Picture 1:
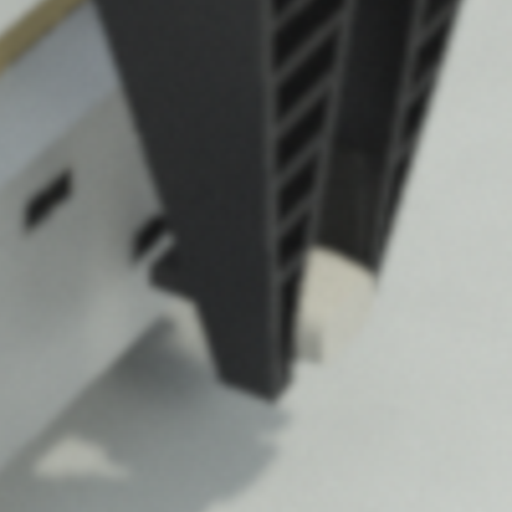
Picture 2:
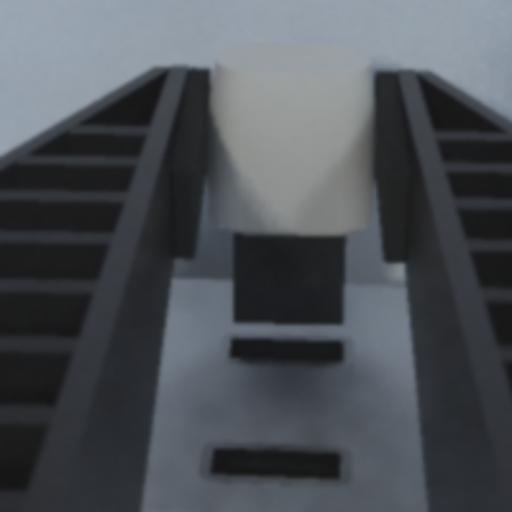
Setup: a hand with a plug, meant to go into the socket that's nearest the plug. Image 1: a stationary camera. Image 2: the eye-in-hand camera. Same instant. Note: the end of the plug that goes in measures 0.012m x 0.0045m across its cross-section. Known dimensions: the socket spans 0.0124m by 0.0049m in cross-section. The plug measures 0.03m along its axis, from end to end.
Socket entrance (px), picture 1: (156, 230)
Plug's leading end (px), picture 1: (169, 254)
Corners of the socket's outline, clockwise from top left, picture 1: (134, 236), (178, 196), (177, 223), (133, 264)
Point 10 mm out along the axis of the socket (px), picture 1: (215, 252)
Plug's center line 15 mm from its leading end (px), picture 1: (259, 287)
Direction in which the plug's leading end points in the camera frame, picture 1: [-0.87, -0.35, 0.35]
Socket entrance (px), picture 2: (286, 350)
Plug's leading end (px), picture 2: (288, 316)
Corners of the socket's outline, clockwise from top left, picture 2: (231, 337), (344, 341), (344, 363), (227, 358)
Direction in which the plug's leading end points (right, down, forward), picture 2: [-0.01, 0.92, 0.38]
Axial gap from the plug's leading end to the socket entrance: 2.4 mm
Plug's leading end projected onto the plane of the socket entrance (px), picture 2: (287, 335)
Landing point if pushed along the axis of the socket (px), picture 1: (155, 249)
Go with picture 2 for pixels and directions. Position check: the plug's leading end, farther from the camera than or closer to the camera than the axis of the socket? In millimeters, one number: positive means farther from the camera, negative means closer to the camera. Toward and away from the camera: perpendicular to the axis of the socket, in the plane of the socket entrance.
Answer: 3.4
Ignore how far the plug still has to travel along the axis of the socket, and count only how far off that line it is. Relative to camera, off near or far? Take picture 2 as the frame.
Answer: Far
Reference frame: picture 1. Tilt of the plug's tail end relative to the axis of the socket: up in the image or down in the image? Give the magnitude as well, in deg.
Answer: 0 degrees
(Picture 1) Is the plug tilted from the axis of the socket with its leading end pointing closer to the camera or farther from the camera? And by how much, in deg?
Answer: 0 degrees
